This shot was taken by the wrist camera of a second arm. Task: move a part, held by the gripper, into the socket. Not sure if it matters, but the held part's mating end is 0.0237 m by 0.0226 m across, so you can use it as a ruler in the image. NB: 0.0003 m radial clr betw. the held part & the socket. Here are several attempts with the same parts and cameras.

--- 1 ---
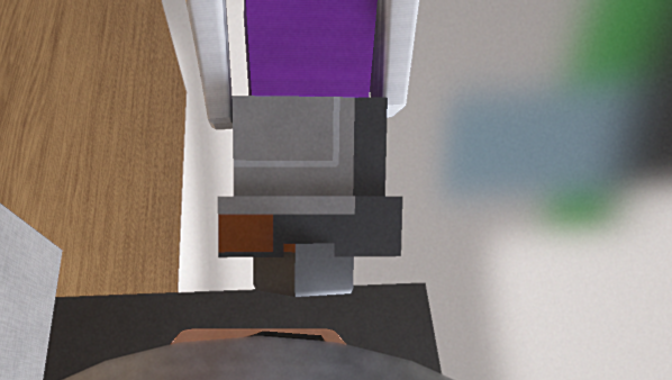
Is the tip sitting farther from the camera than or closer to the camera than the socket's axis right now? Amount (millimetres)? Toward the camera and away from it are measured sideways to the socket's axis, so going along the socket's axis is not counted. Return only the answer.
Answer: 1.3 mm closer
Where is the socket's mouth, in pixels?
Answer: (281, 343)
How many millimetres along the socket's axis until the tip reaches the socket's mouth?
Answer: 14.0 mm

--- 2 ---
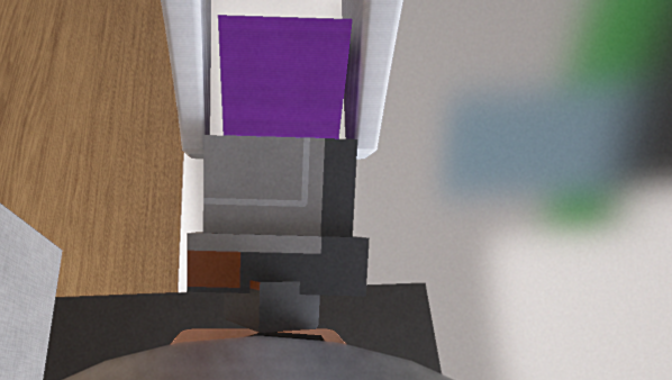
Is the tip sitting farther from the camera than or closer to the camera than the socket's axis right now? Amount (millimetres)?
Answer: 0.2 mm closer
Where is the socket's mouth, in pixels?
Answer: (281, 343)
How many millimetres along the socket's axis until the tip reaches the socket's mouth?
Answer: 5.8 mm

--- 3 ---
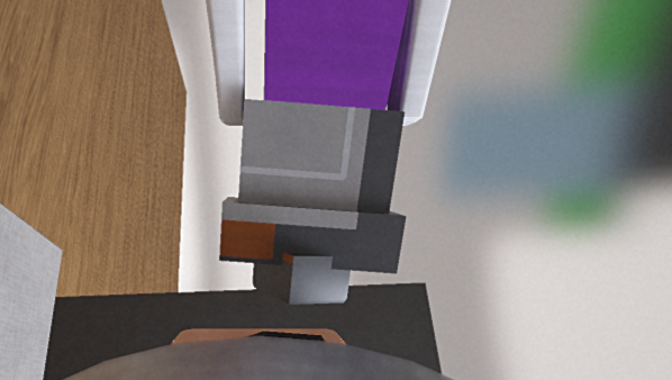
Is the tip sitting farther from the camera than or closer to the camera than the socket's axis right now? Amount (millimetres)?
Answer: 2.4 mm farther
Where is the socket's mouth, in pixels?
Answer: (281, 343)
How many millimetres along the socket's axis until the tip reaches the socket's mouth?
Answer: 13.1 mm

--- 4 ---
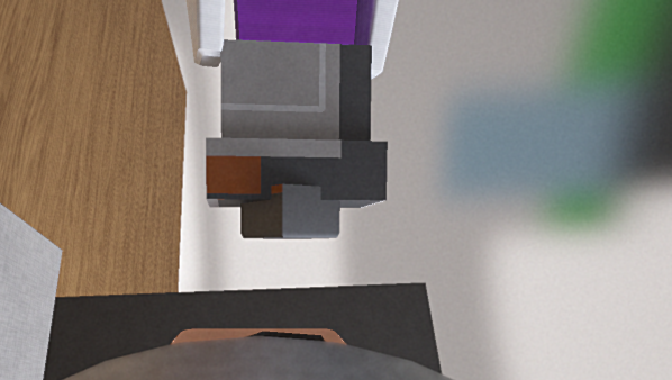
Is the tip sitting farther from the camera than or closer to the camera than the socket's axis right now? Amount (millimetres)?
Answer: 0.2 mm farther
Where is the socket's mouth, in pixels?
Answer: (281, 343)
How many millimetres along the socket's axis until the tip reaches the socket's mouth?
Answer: 26.4 mm

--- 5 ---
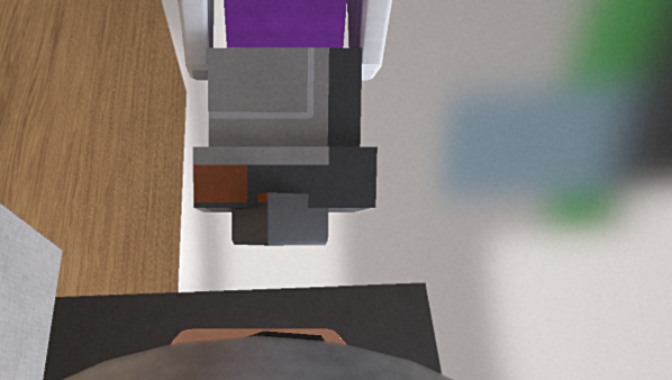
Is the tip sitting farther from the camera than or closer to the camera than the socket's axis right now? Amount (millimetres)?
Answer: 0.0 mm
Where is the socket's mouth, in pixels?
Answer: (281, 343)
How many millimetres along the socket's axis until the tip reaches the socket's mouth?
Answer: 24.9 mm

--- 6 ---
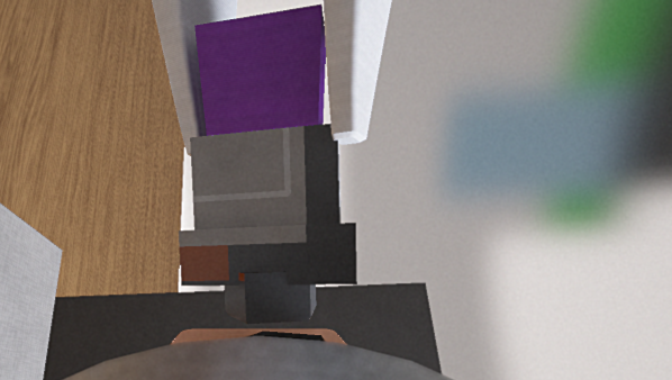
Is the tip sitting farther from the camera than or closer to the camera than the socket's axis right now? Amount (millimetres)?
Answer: 0.5 mm closer
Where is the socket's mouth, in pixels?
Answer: (281, 343)
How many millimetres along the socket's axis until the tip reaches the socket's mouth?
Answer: 7.4 mm

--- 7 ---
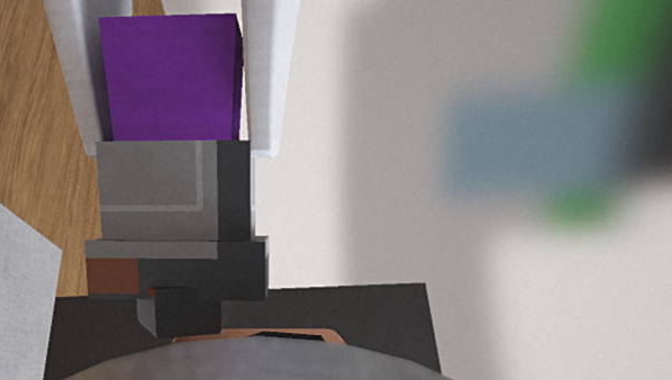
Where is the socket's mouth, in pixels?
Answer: (281, 343)
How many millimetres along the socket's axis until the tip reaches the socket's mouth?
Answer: 5.0 mm

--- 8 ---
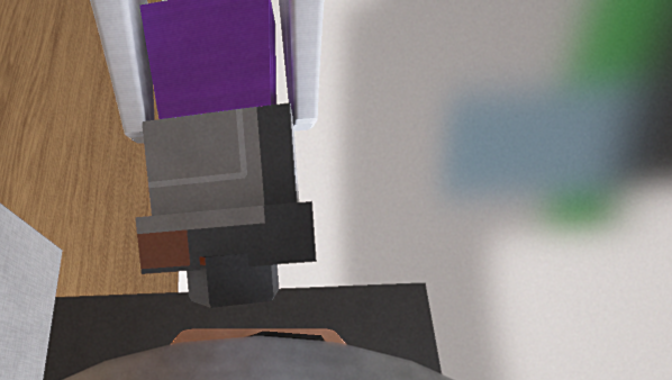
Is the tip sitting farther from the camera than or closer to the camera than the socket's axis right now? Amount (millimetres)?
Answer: 0.2 mm farther
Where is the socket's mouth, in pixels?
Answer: (281, 343)
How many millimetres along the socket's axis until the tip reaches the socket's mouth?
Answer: 11.5 mm
